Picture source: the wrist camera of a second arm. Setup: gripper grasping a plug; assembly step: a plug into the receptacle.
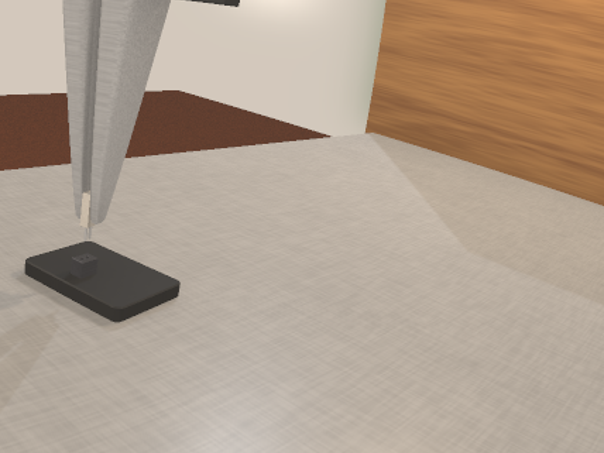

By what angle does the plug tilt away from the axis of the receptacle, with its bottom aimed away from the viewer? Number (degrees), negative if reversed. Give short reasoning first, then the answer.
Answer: Bottom at (87, 239)
10 mm back along its center line: (89, 220)
If it were straight, that would be at (89, 220)
The difference has a component of 0.3 px toward the viewer
At about 0.73 px/mm, that's 0.3 / 0.73 = 0.4 mm
Its top leans asin(0.4 / 10) = 2° that way, so its bottom points away from the viewer
=> 2
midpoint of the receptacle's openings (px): (85, 257)
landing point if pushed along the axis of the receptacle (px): (85, 257)
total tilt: 2 degrees
